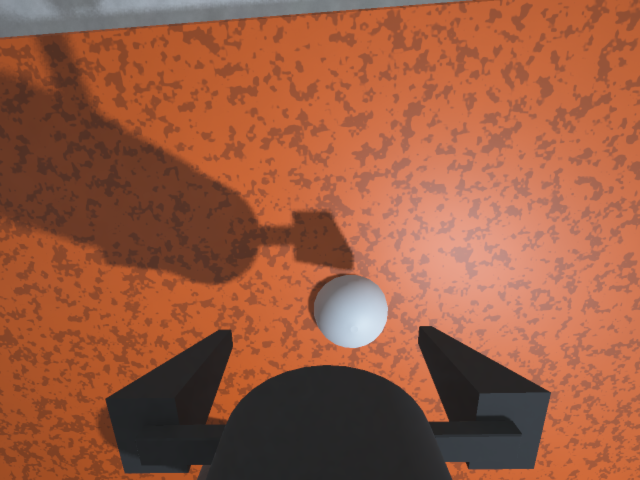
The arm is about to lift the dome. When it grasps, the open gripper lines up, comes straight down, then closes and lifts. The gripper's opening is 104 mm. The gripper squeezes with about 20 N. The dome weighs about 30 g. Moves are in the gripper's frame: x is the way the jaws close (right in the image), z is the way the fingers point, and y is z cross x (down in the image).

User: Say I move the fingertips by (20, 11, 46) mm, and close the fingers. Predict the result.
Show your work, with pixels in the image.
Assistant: Open fingertips: (280, 313) and (425, 311)
Their height above the table: 19 mm
Way in: clear.
The fingers overlap it by 10 mm from their tips.
They meet a corner or a slope.
That's too steep for friction to hold.
Answer: It slips out of the fingers as they lift.

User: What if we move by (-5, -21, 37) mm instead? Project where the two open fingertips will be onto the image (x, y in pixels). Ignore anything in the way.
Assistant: (238, 277) and (394, 274)

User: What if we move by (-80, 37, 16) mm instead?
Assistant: (122, 374) and (281, 371)

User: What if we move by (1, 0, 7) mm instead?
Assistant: (238, 330) and (416, 327)

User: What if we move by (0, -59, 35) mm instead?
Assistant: (239, 220) and (406, 217)

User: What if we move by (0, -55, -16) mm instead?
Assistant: (209, 252) and (437, 247)

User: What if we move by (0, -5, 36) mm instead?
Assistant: (247, 299) and (401, 296)

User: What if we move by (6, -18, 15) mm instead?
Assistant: (246, 296) and (422, 293)
